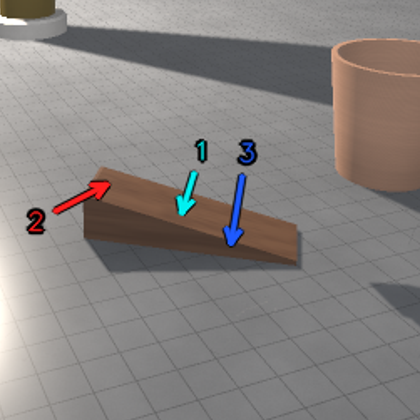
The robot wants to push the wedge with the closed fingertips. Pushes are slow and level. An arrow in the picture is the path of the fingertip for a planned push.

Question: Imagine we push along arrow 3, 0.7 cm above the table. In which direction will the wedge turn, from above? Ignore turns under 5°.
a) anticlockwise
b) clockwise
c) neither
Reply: b
